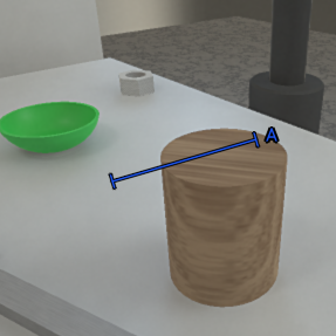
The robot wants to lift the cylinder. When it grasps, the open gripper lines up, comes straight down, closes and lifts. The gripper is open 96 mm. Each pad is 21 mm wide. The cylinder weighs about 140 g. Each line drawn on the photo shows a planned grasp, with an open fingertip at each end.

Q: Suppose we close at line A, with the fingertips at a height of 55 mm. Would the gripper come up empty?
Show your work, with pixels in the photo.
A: Open fingertips: (112, 181) and (255, 139)
Way in: clear.
The fingers overlap it by 19 mm from their tips.
They only catch its edge, so the first finger pushes it aside.
Answer: Yes
